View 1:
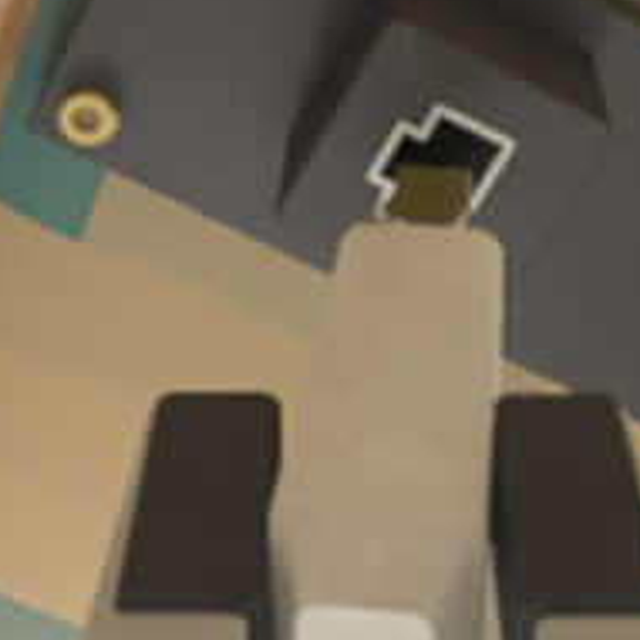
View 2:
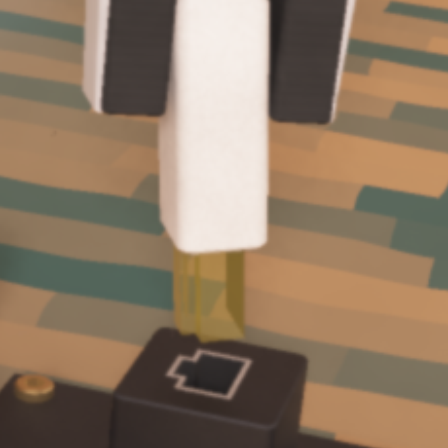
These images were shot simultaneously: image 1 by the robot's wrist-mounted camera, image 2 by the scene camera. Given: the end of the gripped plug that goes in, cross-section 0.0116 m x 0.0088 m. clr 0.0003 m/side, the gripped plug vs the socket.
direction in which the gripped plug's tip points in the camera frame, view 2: [-0.03, 0.91, 0.42]
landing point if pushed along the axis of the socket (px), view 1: (433, 179)
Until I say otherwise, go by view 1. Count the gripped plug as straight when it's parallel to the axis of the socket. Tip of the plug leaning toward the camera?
No
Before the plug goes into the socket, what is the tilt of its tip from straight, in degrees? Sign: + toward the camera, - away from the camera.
-3°
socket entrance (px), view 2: (213, 373)
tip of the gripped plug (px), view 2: (213, 325)
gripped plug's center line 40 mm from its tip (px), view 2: (211, 67)
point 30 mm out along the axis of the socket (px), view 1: (450, 363)
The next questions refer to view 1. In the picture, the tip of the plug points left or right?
right
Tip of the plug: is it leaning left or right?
Right.
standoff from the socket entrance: 8.4 mm
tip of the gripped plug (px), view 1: (434, 224)
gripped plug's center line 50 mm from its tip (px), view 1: (375, 601)
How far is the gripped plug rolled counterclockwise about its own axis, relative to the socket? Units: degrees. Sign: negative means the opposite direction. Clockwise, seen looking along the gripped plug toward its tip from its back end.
28
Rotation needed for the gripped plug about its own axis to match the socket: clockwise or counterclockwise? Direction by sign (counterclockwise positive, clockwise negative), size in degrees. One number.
-28
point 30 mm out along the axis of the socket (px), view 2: (233, 192)
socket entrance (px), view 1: (442, 178)
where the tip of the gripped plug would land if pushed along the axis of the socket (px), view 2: (208, 374)
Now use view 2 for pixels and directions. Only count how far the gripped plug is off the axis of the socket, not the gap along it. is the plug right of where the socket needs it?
no
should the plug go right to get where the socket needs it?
yes
